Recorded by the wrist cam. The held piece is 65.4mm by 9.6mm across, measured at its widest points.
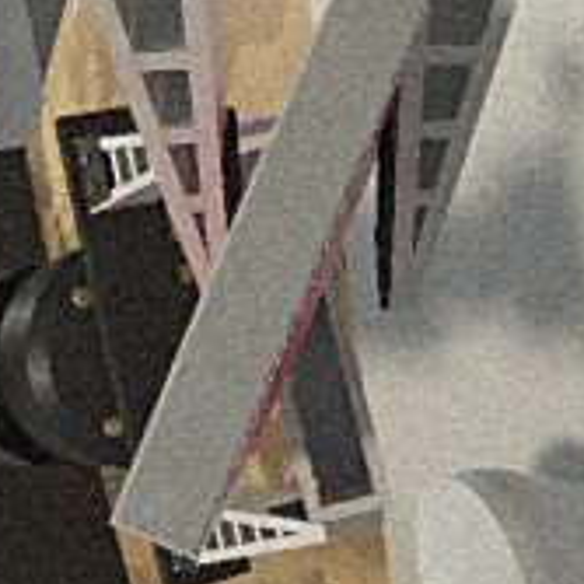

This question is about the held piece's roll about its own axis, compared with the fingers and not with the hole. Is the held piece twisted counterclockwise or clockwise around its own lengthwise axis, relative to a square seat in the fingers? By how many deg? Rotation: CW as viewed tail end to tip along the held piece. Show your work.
Across its tip, its midline runs from [270, 283] to [315, 301]
Square in the fingers, that would run from [268, 293] to [317, 292]
So it's rolled about 24° clockwise
Final answer: Clockwise, 24 deg
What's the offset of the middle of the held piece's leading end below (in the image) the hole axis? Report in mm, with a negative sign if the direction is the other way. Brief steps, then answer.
Tip at [293, 292], hole at [302, 324]
Gap along the axis ≈ 0.1 mm
Pushed straight in, it lands at [293, 292]
Its miss has a component of 32.0 px up in the image
Scale that way ≈ 5.54 px/mm
Offset = 32.0 / 5.54 = 5.8 mm
Final answer: -5.8
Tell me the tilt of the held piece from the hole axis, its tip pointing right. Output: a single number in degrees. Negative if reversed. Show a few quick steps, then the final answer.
Tip at [293, 292]
50 mm back along its center line: [287, 273]
If it were straight, that would be at [287, 273]
The difference has a component of 0.0 px left
At about 7.18 px/mm, that's 0.0 / 7.18 = 0.0 mm
Its tail end leans asin(0.0 / 50) = 0° that way
Final answer: 0
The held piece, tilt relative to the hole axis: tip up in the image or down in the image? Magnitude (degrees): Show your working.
Tip at [293, 292]
50 mm back along its center line: [287, 273]
If it were straight, that would be at [287, 273]
The difference has a component of 0.0 px up in the image
At about 7.16 px/mm, that's 0.0 / 7.16 = 0.0 mm
Its tail end leans asin(0.0 / 50) = 0° that way
Final answer: 0 deg
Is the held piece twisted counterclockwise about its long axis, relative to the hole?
No
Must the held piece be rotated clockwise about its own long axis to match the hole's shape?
No
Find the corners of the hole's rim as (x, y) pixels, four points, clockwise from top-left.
[228, 156], [284, 142], [376, 494], [321, 508]
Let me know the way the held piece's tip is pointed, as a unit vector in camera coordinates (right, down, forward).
[-0.02, -0.01, 1.00]
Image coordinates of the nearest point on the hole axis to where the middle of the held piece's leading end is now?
[302, 324]
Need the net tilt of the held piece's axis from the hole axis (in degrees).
0 deg
